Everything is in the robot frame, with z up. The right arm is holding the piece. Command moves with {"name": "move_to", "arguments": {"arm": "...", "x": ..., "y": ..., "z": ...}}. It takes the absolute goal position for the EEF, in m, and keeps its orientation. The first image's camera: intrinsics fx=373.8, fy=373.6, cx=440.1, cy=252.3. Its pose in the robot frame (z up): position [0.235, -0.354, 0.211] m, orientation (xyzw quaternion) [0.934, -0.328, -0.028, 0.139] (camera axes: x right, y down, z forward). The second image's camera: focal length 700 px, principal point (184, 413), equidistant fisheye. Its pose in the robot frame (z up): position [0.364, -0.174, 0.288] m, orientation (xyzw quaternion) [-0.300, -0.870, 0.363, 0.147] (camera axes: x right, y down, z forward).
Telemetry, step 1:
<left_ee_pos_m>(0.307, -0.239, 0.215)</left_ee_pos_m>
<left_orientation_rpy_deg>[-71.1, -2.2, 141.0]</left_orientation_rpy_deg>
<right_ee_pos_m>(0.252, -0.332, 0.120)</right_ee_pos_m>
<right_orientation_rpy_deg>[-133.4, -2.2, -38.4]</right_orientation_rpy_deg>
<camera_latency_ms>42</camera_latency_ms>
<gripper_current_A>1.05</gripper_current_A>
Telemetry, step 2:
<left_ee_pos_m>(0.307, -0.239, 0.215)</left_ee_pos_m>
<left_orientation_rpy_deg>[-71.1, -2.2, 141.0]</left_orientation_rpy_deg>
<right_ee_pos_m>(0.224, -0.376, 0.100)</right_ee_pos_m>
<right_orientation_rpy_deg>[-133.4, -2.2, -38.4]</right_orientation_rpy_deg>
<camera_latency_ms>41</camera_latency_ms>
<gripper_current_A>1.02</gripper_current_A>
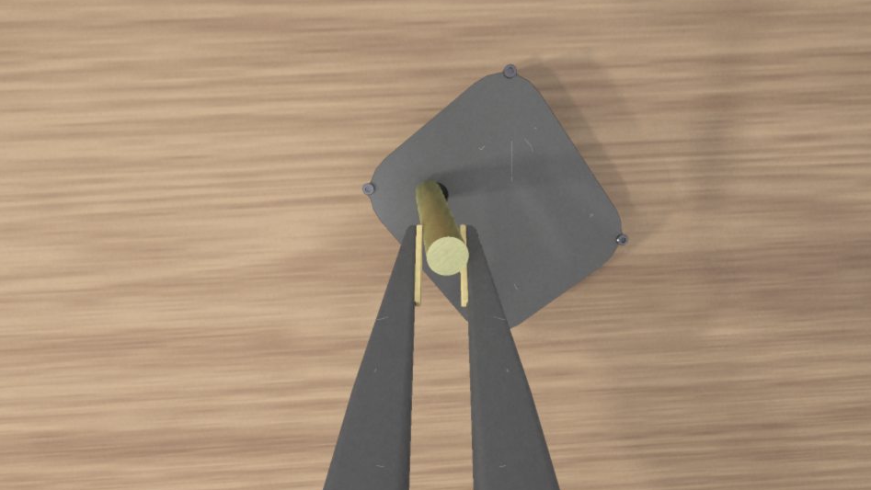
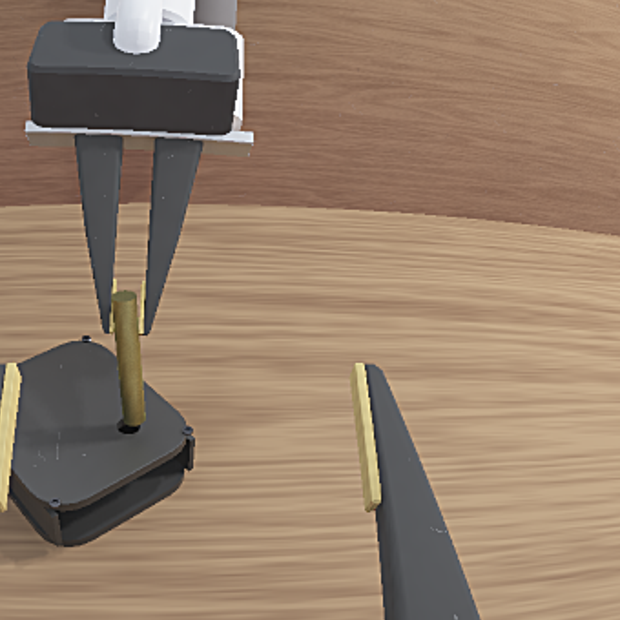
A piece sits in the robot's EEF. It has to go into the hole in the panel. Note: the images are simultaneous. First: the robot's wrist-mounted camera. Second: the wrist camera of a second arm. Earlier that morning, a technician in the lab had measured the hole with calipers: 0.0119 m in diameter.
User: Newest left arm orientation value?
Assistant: [-71.1, -2.2, 141.0]
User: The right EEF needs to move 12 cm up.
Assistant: {"name": "move_to", "arguments": {"arm": "right", "x": 0.224, "y": -0.376, "z": 0.220}}
